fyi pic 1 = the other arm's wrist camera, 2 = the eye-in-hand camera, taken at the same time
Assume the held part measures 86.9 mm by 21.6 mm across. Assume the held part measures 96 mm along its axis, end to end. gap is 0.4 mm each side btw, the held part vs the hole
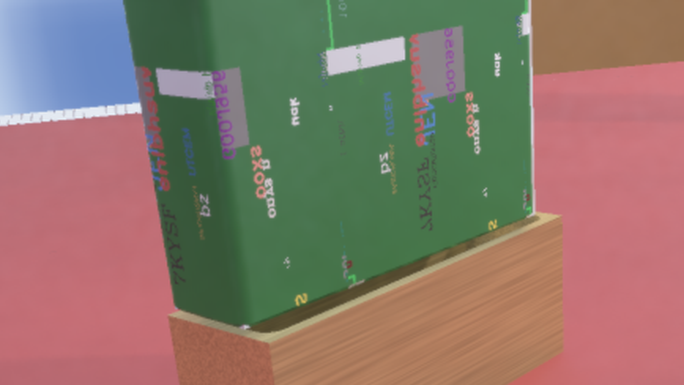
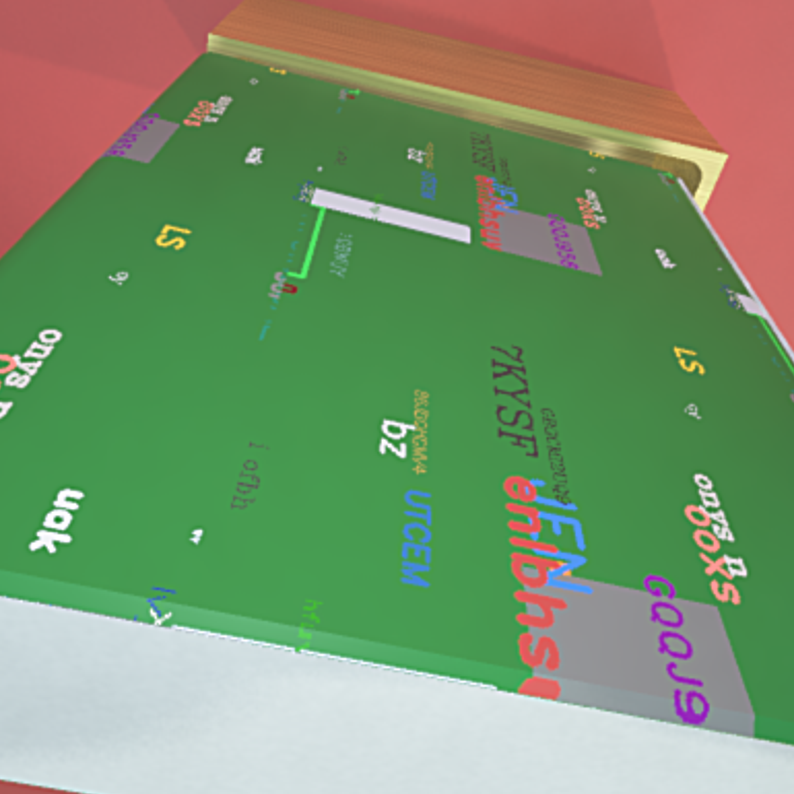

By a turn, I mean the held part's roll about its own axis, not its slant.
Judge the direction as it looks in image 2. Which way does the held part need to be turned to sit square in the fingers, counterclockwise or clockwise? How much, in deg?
counterclockwise, 14°
